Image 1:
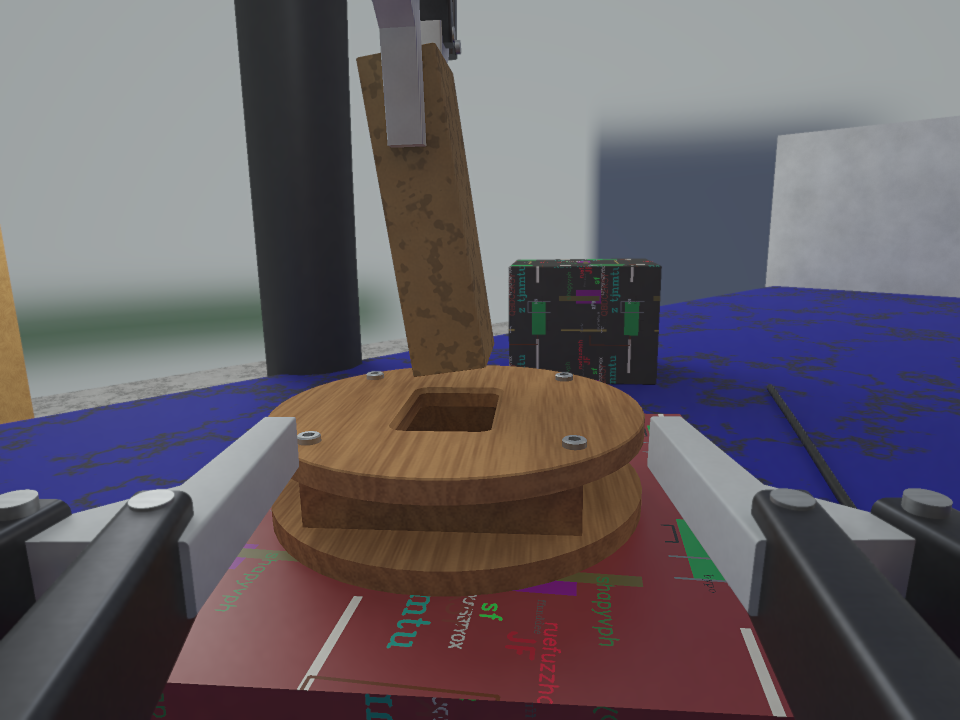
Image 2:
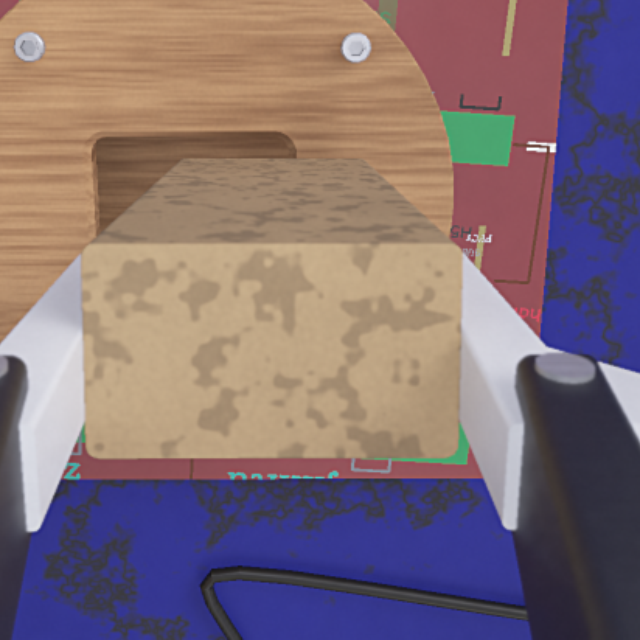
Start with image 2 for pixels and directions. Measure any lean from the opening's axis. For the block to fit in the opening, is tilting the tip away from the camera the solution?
No
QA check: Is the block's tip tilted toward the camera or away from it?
The tip is tilted 8° away from the camera.
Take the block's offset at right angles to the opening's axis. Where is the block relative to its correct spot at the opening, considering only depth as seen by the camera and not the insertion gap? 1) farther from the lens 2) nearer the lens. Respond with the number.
2
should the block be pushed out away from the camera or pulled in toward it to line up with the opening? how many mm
pushed out away from the camera, 3 mm
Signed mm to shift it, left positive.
17 mm
